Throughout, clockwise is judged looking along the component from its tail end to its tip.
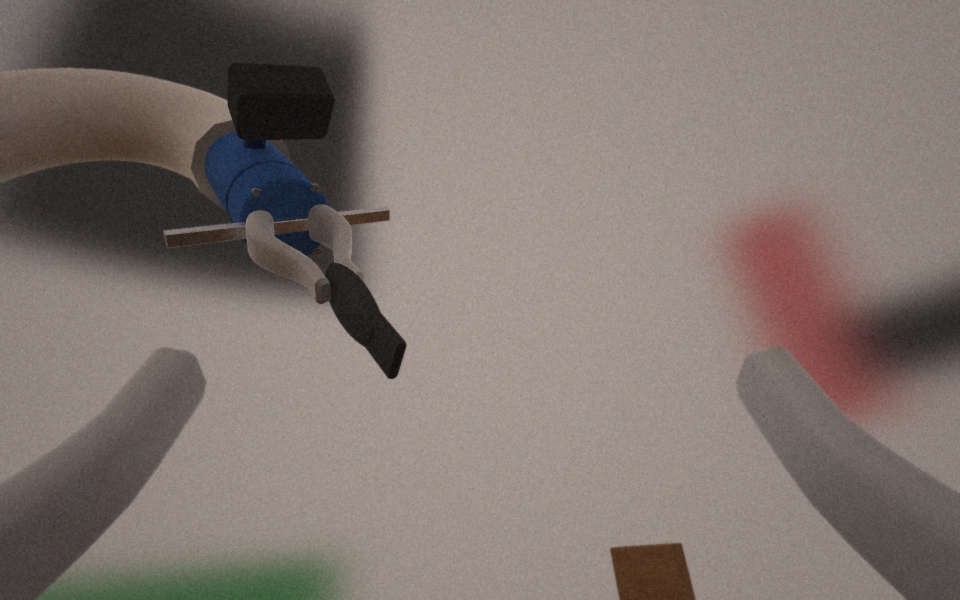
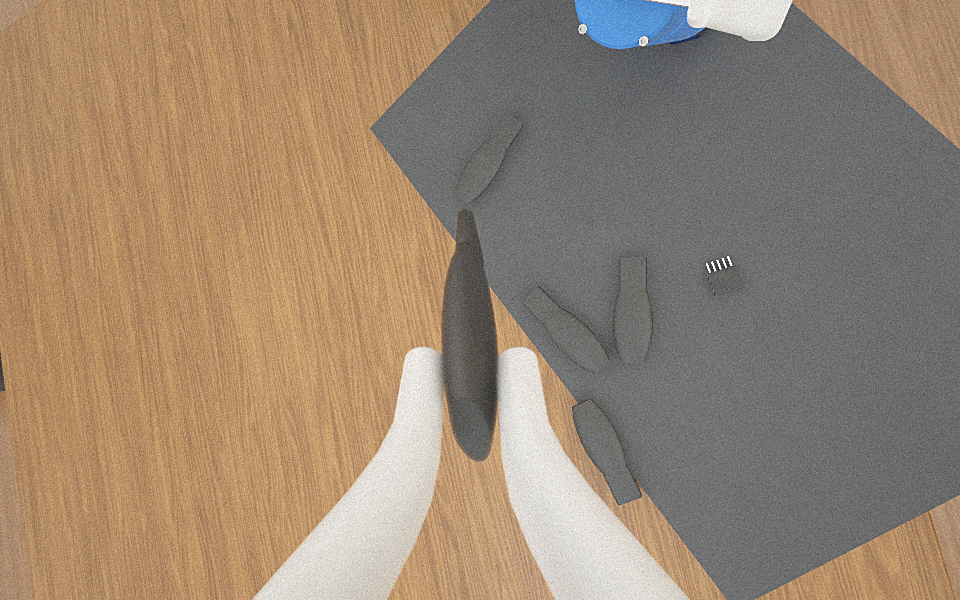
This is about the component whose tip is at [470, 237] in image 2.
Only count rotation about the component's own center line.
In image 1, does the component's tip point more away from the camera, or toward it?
Toward
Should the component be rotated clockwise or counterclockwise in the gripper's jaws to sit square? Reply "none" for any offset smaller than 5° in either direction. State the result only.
Clockwise
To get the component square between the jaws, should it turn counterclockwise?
No
